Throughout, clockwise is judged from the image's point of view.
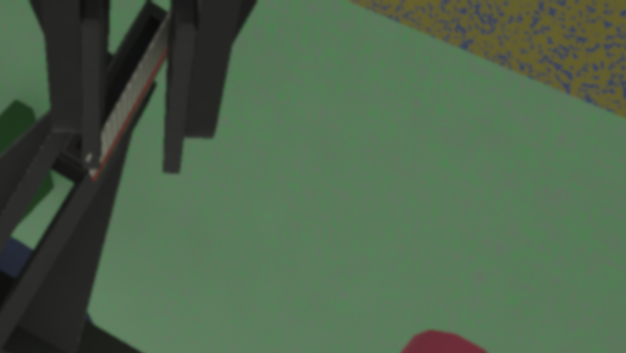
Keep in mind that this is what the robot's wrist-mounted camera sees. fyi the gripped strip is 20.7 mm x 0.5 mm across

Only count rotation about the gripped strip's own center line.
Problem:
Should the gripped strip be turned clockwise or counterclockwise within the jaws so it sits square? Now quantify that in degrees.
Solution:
27.2 degrees counterclockwise
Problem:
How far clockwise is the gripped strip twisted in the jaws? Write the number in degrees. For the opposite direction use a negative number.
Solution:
27.2
